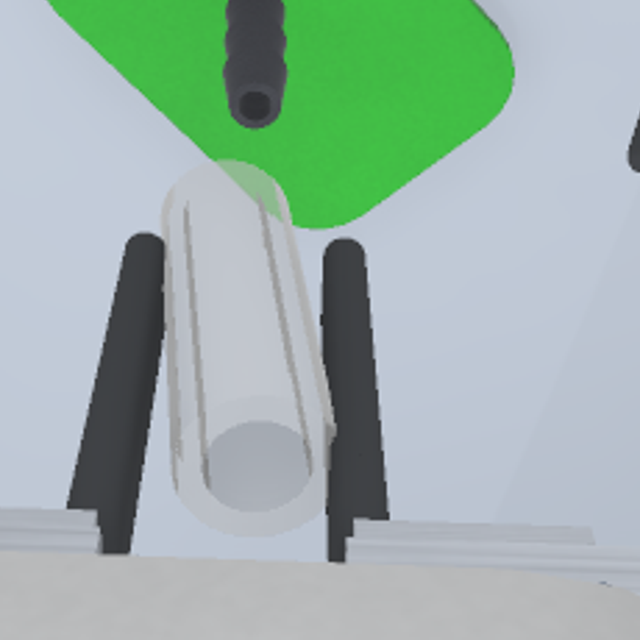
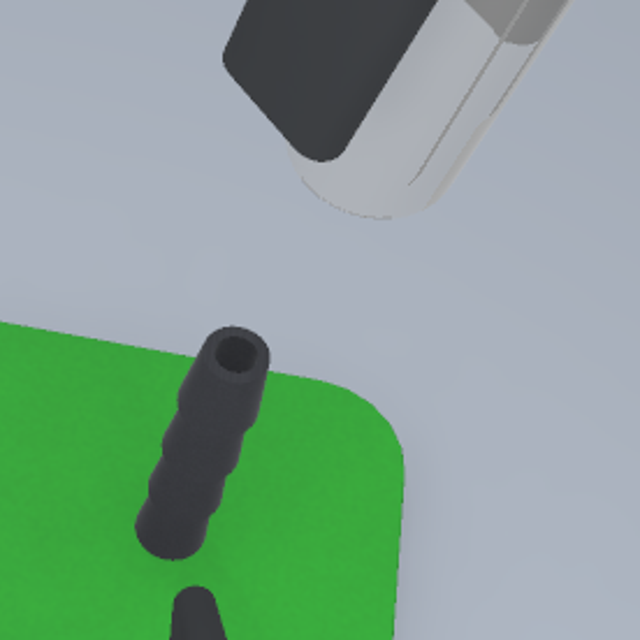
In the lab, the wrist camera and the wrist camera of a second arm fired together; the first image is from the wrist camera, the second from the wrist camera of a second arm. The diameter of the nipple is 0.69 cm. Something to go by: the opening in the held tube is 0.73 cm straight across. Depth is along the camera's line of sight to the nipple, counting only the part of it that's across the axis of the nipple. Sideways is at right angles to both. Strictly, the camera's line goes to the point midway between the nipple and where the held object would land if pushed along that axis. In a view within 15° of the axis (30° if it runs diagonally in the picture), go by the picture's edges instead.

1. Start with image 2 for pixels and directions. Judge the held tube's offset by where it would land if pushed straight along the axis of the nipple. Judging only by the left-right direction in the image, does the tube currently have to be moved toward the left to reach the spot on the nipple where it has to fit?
Yes
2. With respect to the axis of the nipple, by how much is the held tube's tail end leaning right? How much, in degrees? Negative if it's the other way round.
+3
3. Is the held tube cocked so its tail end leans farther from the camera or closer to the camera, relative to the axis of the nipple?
closer
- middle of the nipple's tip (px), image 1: (255, 106)
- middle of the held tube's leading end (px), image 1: (224, 217)
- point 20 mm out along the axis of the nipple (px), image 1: (254, 212)
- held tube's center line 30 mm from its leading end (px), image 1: (250, 409)
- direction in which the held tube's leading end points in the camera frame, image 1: [-0.06, -0.44, 0.90]
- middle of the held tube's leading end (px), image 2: (371, 144)
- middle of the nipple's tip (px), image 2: (236, 354)
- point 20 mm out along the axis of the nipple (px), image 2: (300, 184)
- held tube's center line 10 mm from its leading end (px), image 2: (426, 44)
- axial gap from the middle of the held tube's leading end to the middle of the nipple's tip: 24.3 mm
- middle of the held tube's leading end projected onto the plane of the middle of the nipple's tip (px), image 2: (280, 357)
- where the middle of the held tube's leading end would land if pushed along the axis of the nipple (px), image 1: (229, 86)
